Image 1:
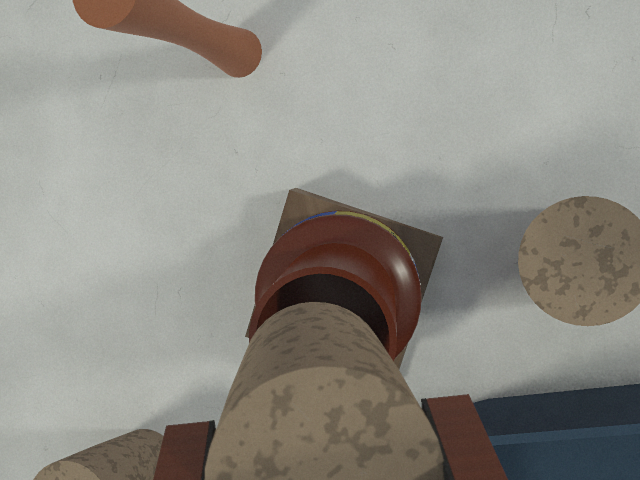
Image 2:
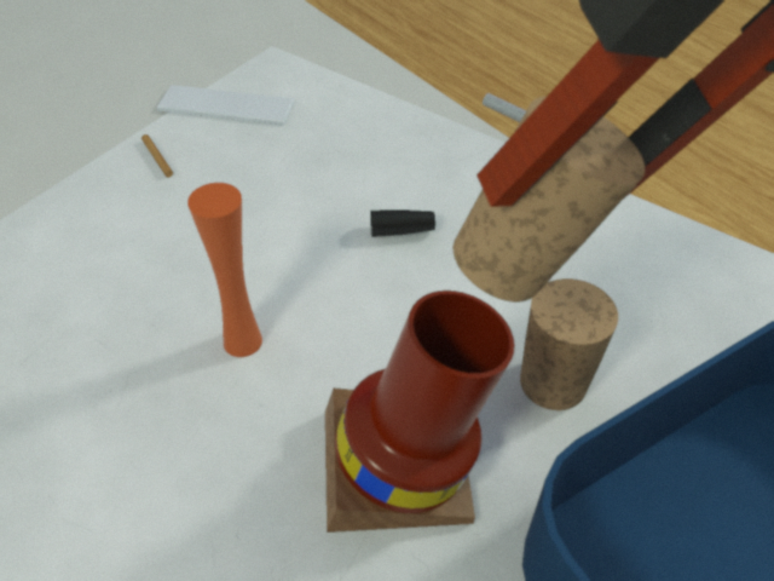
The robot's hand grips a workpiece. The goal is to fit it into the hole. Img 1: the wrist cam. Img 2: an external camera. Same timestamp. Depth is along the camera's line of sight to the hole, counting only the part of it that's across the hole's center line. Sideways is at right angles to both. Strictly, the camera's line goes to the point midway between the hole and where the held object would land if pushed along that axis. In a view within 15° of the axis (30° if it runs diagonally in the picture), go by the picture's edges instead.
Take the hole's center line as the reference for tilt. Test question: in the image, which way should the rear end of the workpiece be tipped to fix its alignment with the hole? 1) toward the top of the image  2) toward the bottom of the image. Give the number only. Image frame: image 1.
1

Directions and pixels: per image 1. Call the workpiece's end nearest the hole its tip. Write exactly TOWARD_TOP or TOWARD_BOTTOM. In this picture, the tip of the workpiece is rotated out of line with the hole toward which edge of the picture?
TOWARD_TOP

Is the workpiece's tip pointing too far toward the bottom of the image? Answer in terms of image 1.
No

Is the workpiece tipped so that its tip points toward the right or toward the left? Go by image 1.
Its tip points toward the left.

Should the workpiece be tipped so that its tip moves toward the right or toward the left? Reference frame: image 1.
Its tip should move toward the right.

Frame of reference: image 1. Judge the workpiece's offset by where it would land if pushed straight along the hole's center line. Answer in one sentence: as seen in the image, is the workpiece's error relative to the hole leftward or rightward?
Its error is rightward.

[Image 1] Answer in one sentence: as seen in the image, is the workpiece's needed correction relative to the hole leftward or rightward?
Its needed correction is leftward.

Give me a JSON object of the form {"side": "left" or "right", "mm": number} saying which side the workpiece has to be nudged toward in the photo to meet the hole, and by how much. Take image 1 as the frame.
{"side": "left", "mm": 1.0}

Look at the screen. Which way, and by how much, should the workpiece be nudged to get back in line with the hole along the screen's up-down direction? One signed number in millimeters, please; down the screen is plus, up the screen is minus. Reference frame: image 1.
+1.0 mm
